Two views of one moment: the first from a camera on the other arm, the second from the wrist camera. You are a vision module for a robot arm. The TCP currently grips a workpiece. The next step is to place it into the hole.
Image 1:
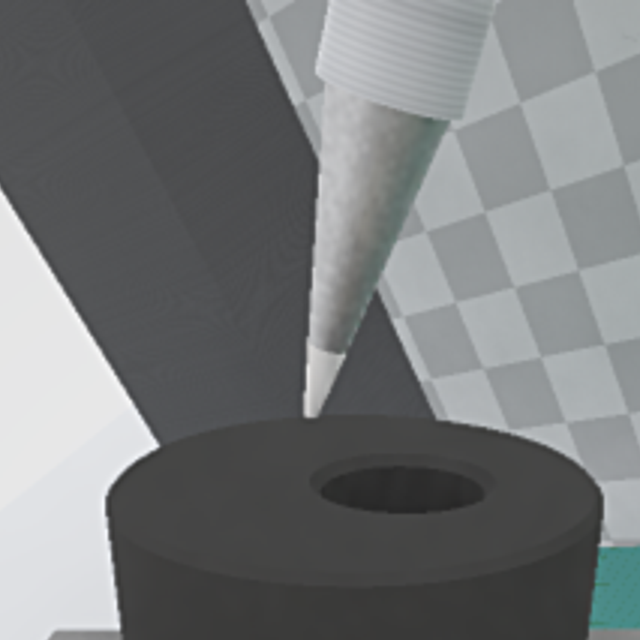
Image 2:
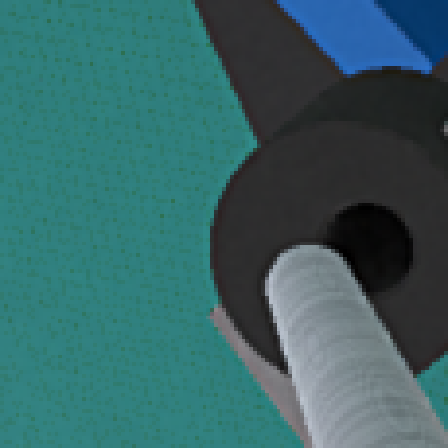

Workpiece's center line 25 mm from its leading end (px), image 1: (380, 133)
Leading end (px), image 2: (293, 252)
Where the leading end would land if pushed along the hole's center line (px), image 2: (298, 246)
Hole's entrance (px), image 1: (402, 481)
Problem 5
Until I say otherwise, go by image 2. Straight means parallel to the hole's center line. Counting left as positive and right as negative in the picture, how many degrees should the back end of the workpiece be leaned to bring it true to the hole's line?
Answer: 16°
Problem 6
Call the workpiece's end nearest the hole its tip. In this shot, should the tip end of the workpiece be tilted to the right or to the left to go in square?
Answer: It should be tilted to the right.
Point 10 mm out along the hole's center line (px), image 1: (405, 370)
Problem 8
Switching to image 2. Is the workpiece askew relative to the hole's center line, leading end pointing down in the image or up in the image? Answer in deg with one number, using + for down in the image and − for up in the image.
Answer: 4
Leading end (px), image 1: (310, 415)
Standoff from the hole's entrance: 4.0 mm
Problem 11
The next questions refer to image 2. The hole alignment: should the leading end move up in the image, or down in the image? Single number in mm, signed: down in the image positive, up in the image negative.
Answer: 0.5
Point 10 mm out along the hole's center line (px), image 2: (358, 266)
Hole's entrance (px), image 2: (367, 250)
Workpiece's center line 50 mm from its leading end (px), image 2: (325, 323)
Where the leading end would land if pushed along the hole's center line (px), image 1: (311, 456)
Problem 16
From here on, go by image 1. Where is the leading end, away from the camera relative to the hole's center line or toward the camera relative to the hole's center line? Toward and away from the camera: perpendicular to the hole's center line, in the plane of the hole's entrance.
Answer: Away
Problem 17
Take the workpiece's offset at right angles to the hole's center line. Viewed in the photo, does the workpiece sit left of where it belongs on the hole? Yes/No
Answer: Yes
